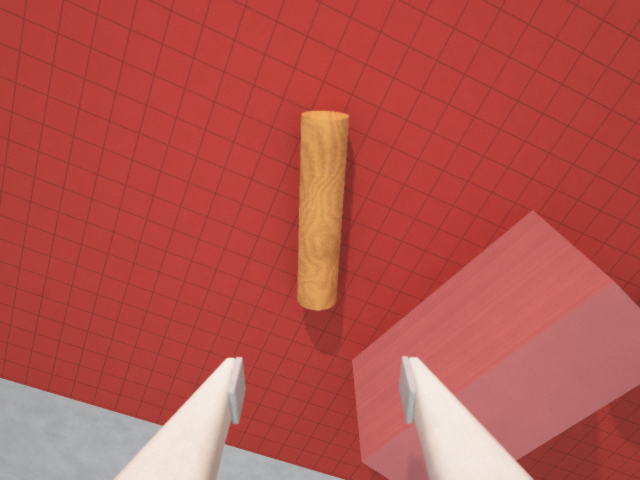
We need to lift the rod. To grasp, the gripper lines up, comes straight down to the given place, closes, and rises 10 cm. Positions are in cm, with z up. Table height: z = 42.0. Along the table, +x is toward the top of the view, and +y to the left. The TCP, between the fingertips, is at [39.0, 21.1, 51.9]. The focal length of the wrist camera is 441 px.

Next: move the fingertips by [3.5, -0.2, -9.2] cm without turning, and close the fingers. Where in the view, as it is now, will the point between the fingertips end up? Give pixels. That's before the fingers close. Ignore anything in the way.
[326, 176]

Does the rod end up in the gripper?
Yes.
